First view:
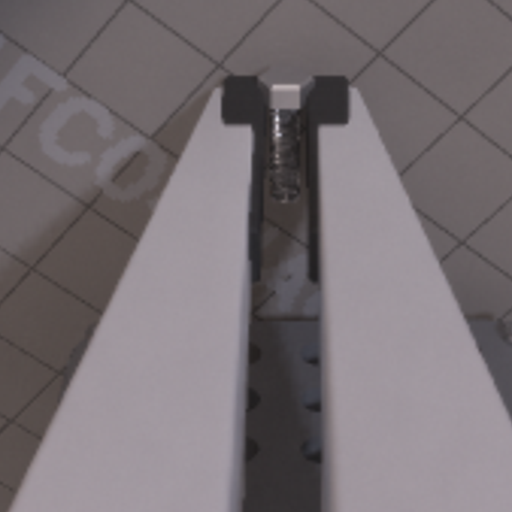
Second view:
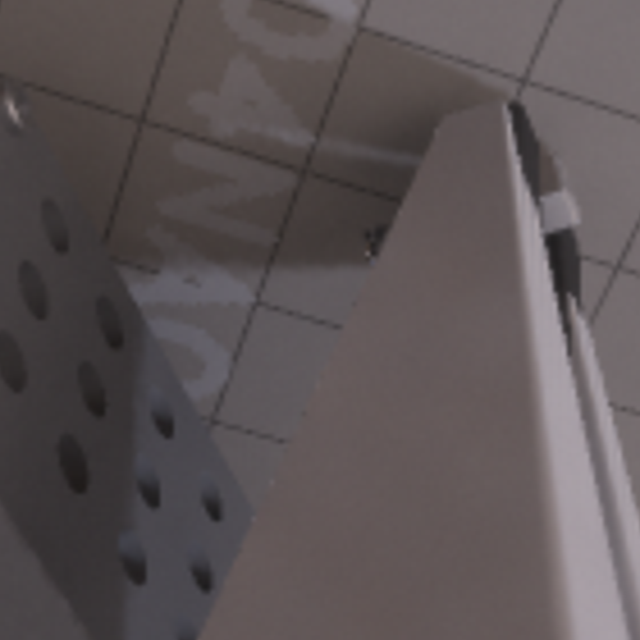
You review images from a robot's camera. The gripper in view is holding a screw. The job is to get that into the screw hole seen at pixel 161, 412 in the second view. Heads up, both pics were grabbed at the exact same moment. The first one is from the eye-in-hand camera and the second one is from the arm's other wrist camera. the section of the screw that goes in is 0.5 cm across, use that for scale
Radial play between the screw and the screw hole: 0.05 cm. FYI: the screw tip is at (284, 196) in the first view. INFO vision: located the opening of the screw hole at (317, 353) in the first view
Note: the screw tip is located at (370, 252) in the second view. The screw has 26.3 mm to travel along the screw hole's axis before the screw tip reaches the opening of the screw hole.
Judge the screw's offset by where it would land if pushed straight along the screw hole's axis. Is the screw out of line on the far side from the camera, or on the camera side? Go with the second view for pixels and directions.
On the far side from the camera, 5 mm.

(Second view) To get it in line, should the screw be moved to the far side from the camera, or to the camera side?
To the camera side, 5 mm.

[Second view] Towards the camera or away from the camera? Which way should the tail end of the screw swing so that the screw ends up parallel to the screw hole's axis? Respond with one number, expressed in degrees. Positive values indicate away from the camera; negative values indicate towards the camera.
-2

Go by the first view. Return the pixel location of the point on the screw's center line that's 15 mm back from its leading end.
(285, 116)

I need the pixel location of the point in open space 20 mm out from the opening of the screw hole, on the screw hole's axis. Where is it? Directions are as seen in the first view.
(319, 261)

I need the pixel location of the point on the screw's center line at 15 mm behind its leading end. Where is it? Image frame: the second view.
(503, 208)

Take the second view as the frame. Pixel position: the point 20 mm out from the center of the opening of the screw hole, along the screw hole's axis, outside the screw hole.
(332, 362)

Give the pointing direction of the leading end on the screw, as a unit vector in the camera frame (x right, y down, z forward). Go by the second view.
[-0.94, 0.32, 0.09]

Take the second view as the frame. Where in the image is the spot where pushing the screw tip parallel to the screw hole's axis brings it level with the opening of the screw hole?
(151, 321)

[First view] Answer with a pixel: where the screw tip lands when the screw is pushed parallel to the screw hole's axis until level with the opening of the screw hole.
(285, 317)
